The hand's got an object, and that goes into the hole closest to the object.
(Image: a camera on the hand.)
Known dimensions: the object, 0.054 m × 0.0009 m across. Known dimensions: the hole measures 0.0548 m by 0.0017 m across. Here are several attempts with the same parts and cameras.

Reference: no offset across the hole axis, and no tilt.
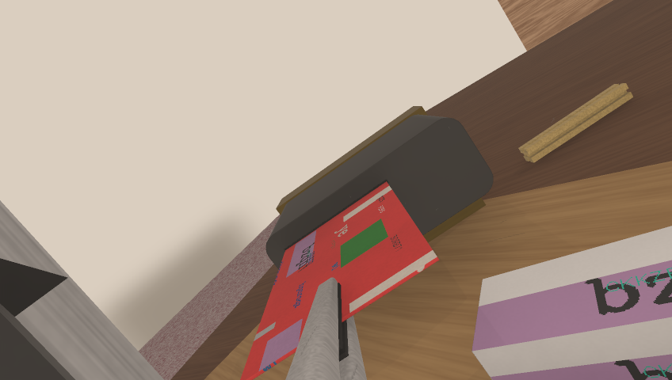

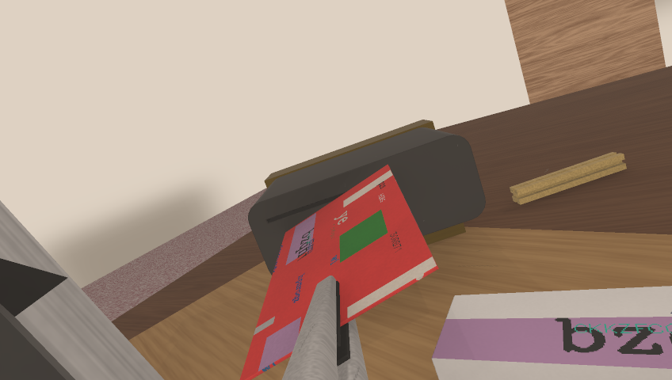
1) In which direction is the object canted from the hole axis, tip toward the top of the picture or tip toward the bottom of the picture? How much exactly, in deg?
6° up

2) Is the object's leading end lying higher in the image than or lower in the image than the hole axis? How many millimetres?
1.1 mm higher

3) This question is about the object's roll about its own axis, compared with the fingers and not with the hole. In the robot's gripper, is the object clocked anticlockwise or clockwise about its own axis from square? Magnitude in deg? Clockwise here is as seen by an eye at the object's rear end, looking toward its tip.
0°

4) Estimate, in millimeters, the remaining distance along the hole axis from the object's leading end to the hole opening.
Hard to tell from nearly end-on: roughly 0 to 16 mm. A side view would settle it.

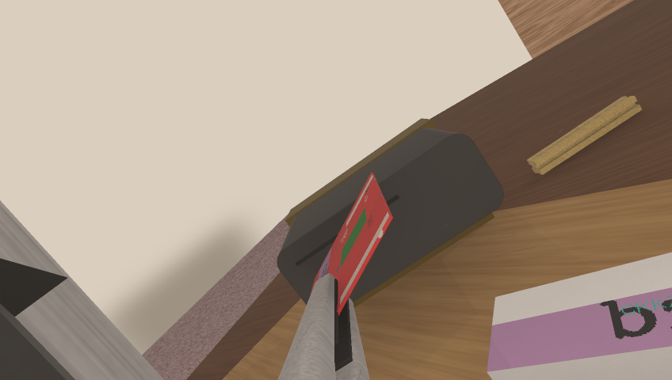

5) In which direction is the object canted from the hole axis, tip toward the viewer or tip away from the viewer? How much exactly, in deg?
3° away

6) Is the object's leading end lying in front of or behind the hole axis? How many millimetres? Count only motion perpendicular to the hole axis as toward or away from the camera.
2.3 mm in front

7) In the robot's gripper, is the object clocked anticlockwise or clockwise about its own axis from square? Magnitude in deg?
28° anticlockwise

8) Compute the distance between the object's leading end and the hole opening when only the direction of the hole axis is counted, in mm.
0.8

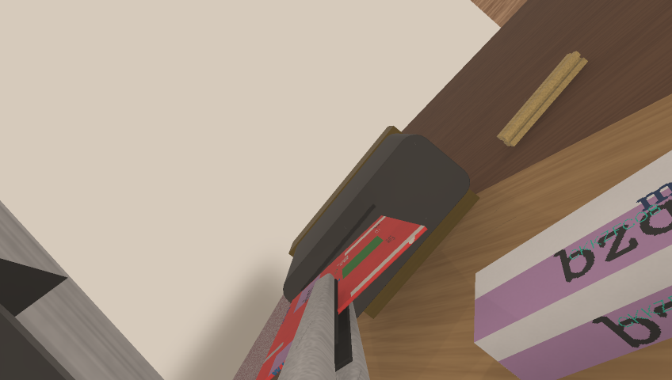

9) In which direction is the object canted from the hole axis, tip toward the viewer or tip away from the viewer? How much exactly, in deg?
11° away

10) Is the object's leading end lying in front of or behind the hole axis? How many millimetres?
0.1 mm in front

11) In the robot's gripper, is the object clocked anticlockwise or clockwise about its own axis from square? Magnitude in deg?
7° anticlockwise

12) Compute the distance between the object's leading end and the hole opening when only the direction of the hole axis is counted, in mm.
13.7

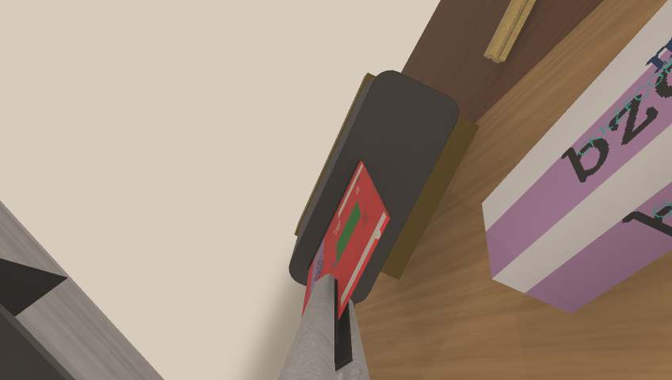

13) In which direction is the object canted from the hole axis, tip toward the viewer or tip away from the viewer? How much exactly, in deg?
0°

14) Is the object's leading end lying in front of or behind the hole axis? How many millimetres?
0.2 mm in front

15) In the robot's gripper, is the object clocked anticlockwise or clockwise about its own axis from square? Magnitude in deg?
30° anticlockwise

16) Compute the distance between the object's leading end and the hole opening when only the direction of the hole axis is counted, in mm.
0.6
